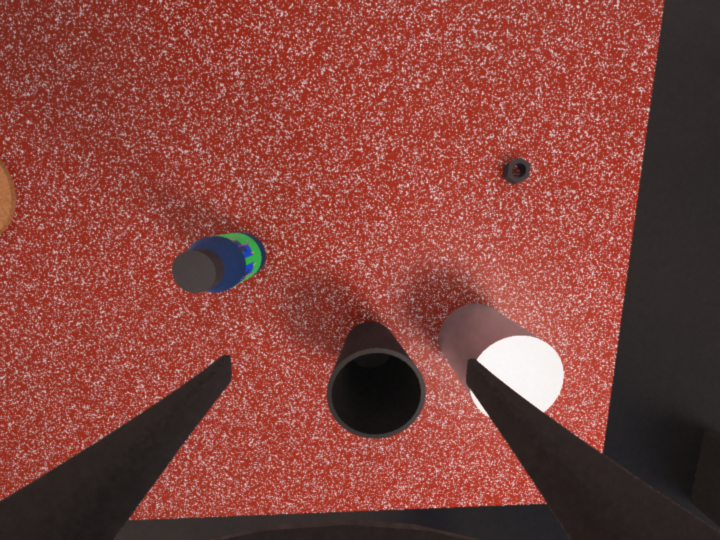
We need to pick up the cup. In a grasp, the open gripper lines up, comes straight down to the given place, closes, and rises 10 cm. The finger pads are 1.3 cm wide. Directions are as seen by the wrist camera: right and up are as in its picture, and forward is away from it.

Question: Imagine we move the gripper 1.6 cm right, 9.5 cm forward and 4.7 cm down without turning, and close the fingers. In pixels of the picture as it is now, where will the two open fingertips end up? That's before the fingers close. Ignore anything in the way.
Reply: [305, 388] and [442, 390]

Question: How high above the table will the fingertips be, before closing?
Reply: 7.3 cm

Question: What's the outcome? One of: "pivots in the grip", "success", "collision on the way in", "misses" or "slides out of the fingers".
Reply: success
